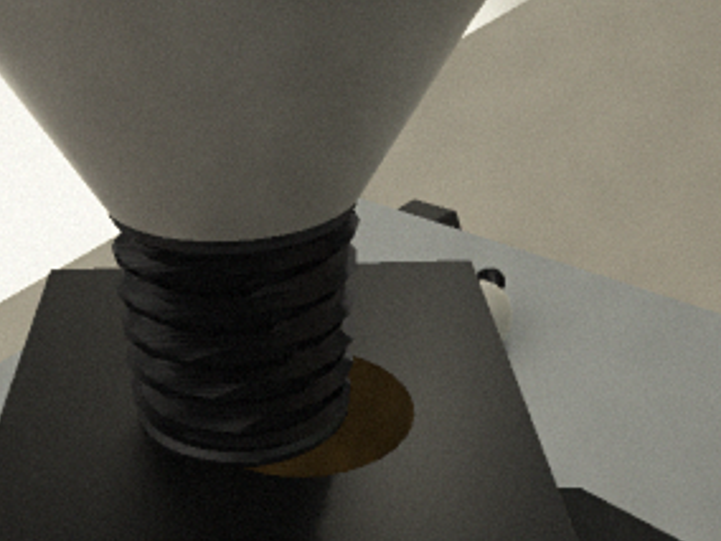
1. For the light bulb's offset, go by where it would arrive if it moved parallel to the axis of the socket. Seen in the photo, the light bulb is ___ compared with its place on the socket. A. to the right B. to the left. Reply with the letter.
B

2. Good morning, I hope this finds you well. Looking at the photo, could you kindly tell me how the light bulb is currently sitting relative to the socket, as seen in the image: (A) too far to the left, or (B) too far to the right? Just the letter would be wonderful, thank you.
A

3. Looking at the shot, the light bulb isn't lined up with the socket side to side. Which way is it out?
Left

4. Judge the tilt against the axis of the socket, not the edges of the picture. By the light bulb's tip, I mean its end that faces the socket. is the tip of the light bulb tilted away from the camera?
no

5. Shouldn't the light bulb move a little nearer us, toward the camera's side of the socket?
No

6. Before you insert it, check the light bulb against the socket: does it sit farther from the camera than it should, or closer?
Closer
